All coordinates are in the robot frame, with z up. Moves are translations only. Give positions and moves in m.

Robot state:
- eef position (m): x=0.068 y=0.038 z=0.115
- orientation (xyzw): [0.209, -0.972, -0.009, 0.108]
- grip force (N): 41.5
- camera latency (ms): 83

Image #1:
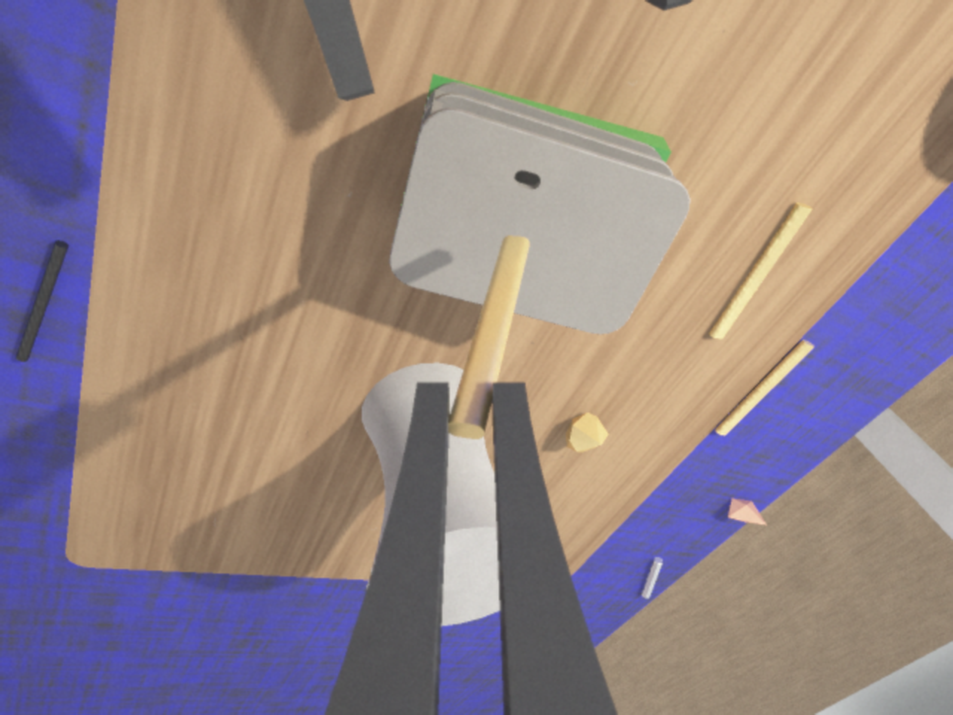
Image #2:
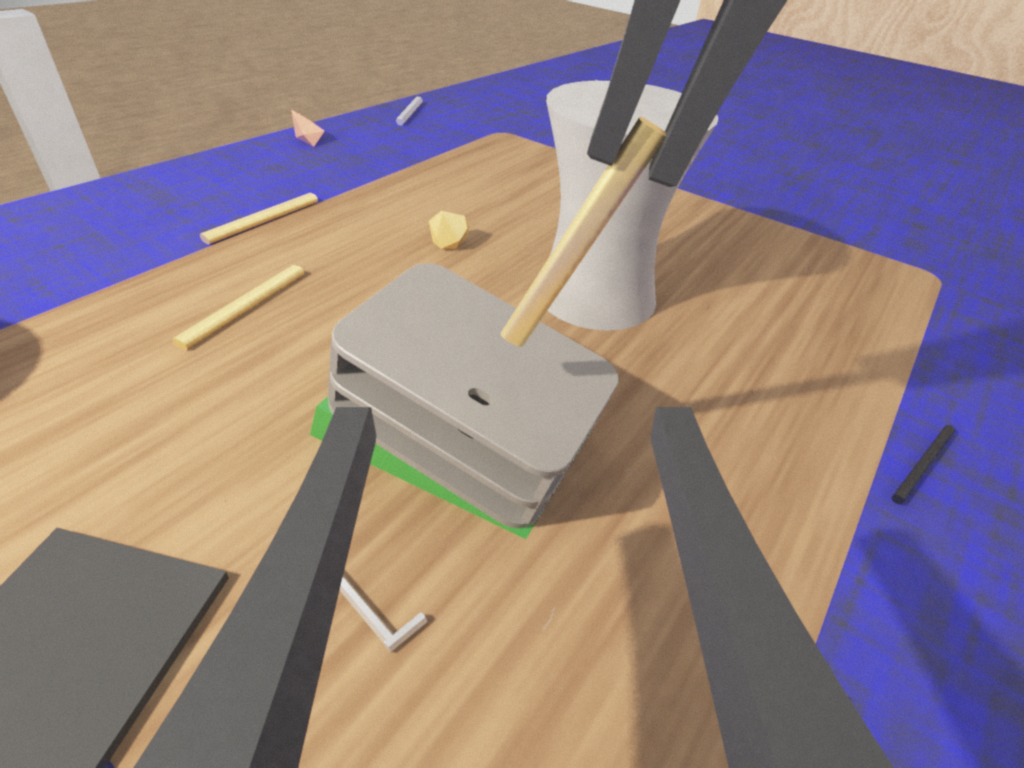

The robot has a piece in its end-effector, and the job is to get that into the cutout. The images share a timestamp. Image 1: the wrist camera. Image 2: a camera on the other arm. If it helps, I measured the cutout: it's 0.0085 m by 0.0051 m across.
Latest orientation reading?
[0.209, -0.972, -0.009, 0.108]
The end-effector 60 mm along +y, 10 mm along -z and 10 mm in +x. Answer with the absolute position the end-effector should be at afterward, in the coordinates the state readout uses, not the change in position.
x=0.078 y=0.098 z=0.105
